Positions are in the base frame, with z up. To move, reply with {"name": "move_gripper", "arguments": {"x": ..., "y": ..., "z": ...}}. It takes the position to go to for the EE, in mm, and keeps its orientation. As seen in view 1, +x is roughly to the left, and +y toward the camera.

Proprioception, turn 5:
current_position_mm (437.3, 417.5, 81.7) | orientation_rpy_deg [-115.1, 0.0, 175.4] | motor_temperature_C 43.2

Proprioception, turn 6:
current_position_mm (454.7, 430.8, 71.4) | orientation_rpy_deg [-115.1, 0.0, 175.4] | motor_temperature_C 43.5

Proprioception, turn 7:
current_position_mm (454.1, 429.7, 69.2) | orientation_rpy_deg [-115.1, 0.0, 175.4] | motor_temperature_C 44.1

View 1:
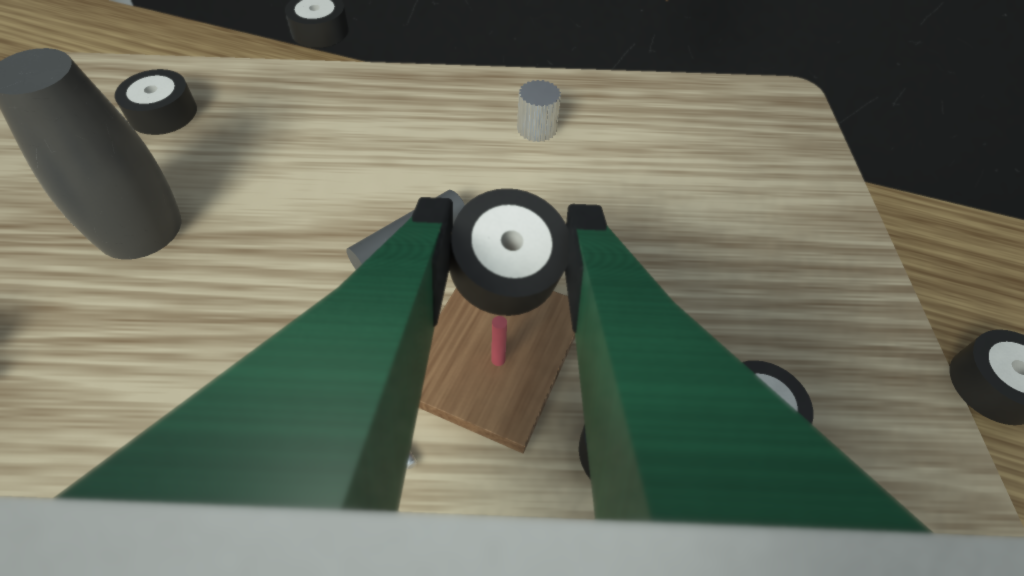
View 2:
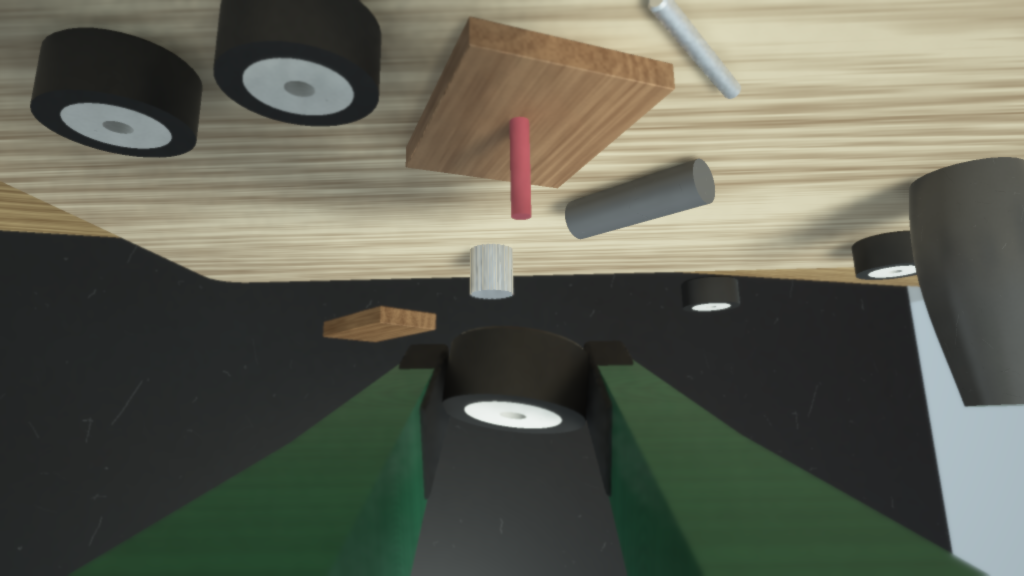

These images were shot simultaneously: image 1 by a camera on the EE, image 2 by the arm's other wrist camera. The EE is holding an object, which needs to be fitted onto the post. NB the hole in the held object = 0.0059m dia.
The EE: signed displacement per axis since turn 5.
(16.8, 12.2, -12.5)
